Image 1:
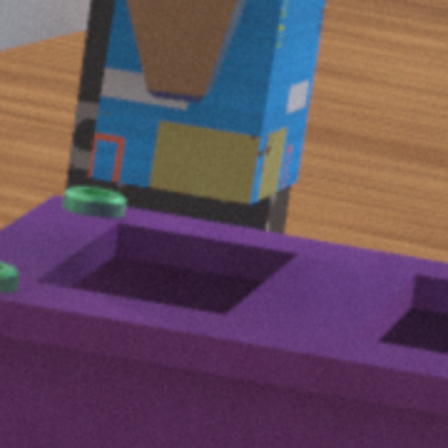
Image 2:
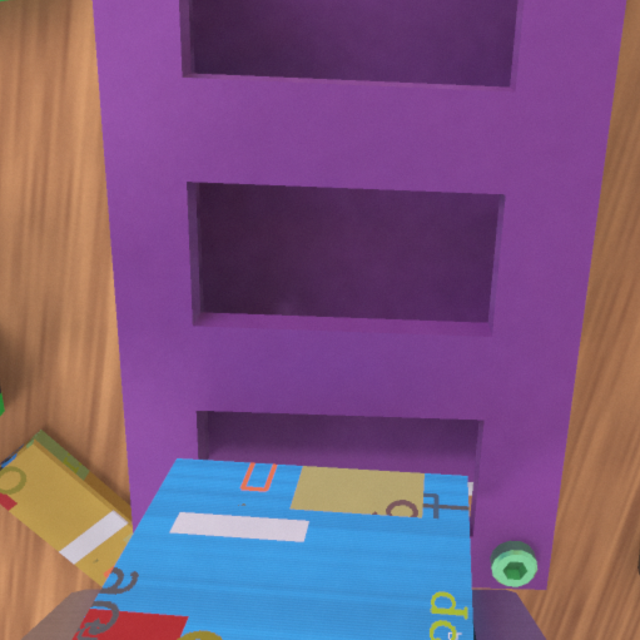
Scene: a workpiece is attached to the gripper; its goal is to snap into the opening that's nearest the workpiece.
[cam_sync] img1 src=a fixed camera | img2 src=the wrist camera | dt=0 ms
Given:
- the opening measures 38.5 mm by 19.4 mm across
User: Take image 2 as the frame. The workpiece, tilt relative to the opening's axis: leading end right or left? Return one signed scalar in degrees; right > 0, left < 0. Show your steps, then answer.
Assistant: Leading end at [321, 522]
10 mm back along its center line: [304, 595]
If it were straight, that would be at [312, 596]
The difference has a component of 8.4 px left
At about 9.21 px/mm, that's 8.4 / 9.21 = 0.9 mm
Its tail end leans asin(0.9 / 10) = 5° that way, so its leading end points right
Answer: 5

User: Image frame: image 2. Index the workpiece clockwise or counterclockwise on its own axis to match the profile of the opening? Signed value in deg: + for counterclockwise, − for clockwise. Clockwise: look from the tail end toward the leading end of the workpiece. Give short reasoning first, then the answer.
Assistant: Across its leading end, its midline runs from [182, 512] to [465, 531]
Matched to the opening, that would run from [182, 507] to [465, 537]
So it's rolled about 3° counterclockwise
Answer: -3

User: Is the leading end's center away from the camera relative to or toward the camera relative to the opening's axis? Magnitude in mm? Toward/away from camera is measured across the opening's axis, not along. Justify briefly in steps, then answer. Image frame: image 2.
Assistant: Image 2: leading end at [321, 522], opening at [339, 475]
Image 1: leading end at [195, 179], opening at [170, 267]
Let g be the gap along the axis, d the offset away from image 2's camera, and s the offset to the right in image 2
s ≈ -1.6 mm
In image 2 it looks 5.3 mm out along the axis: 0.66 g + 0.75 d + 0.01 s = 5.3
In image 1 it looks 9.1 mm out along the axis: 0.98 g + 0.05 d - 0.18 s = 9.1
Solving: g = 9.0 mm, d = -0.9 mm
Answer: Toward, 0.9 mm
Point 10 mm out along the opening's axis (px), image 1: [183, 170]
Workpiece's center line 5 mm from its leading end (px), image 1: [203, 130]
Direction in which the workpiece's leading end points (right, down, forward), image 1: [-0.15, 0.97, 0.17]
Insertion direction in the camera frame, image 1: [-0.13, 0.96, 0.25]
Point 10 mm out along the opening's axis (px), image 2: [333, 535]
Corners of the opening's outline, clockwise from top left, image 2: [196, 410], [484, 420], [473, 536], [201, 528]
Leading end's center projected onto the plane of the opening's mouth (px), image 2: [328, 468]
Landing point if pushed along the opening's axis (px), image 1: [183, 266]

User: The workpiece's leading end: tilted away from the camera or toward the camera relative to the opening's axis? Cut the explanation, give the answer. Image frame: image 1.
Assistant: Toward

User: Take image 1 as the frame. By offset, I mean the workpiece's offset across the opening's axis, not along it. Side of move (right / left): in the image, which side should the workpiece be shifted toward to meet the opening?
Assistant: Left

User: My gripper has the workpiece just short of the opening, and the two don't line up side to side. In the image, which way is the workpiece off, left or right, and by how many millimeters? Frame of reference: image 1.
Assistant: Right, 1.3 mm
